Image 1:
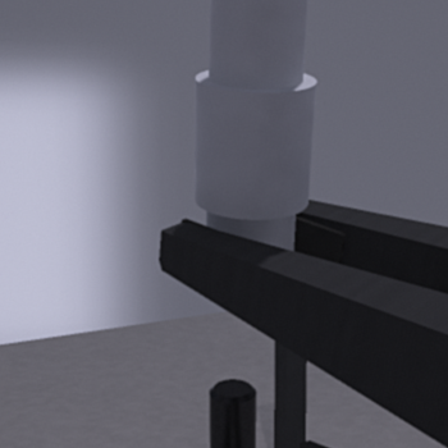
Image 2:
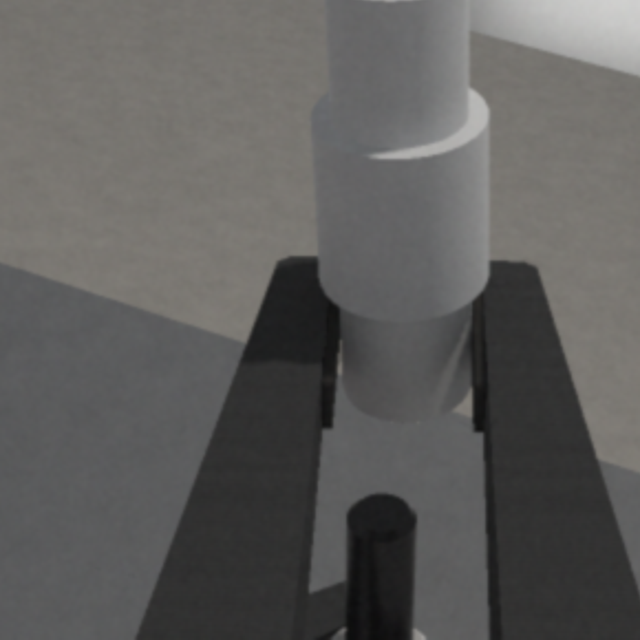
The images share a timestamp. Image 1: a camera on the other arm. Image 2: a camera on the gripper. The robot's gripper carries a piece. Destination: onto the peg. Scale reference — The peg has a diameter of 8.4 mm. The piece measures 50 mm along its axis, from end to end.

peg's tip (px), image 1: (232, 387)
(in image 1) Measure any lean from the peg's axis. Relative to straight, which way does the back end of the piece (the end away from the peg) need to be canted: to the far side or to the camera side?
Far side
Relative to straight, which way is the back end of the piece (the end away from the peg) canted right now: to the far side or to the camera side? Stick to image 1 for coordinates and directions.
Camera side
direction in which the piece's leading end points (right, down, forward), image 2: [0.01, 0.91, 0.41]
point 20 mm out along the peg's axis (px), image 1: (232, 281)
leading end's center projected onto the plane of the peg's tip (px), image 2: (403, 520)
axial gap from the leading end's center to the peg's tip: 1.93 cm
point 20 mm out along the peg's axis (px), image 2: (385, 368)
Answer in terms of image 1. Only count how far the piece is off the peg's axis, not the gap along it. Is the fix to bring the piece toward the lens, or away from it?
Toward the lens, 1.3 mm.
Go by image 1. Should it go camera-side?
Yes.
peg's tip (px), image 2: (381, 512)
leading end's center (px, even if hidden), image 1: (248, 283)
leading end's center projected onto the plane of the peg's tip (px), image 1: (247, 384)
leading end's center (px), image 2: (407, 381)
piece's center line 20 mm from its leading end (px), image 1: (252, 169)
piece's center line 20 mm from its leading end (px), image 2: (403, 230)
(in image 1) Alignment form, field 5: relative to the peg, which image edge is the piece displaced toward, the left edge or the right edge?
Right edge
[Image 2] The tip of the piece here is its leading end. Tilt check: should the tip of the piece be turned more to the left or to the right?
left
